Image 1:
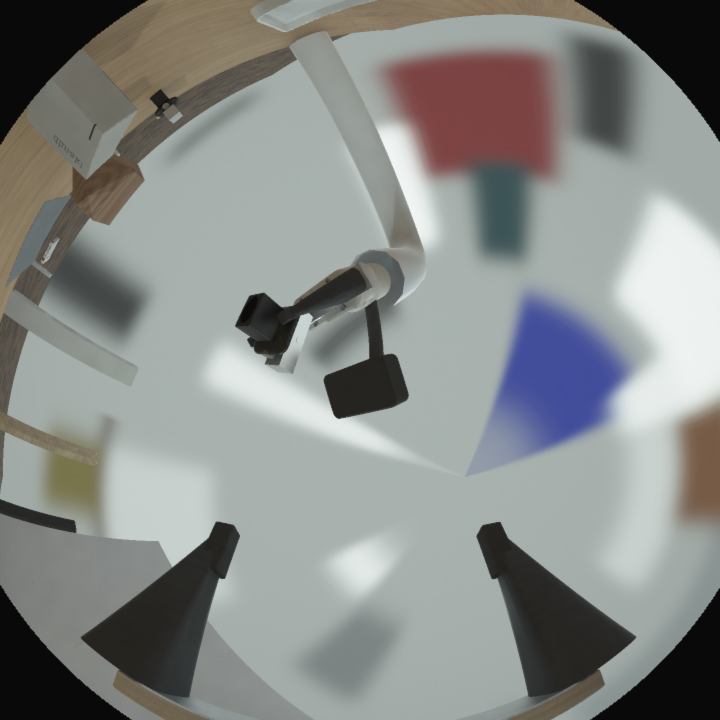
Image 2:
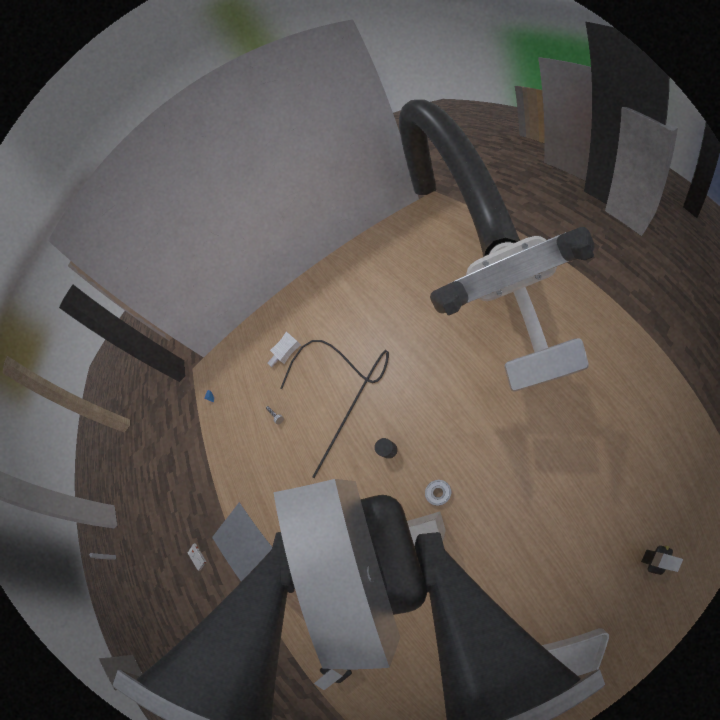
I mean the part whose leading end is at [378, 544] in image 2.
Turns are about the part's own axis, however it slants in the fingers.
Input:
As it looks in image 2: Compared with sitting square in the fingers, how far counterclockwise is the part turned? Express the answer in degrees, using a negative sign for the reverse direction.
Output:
15

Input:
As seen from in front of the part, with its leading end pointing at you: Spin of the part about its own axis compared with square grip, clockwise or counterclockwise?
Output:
Clockwise
